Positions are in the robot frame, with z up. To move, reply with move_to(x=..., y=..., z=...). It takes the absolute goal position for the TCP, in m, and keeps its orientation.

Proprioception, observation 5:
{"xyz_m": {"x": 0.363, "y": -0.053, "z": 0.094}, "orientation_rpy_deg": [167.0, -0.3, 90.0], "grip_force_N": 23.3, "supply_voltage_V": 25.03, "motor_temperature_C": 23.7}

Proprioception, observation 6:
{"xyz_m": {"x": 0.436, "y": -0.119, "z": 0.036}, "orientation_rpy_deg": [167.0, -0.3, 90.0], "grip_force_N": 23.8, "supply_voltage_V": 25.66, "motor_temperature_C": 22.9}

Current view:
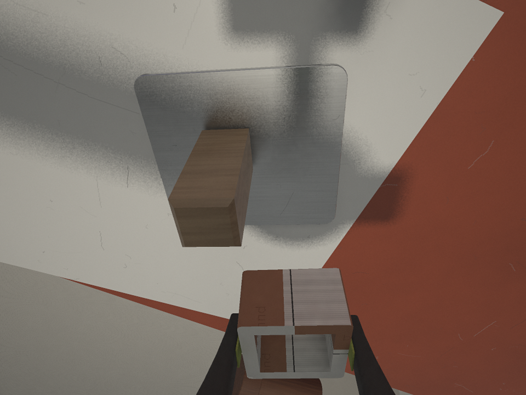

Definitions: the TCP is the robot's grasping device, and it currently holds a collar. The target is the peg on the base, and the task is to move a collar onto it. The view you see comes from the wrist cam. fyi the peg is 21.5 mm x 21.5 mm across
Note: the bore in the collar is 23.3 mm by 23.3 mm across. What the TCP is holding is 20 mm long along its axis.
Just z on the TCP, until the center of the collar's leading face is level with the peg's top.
move_to(x=0.436, y=-0.119, z=0.029)
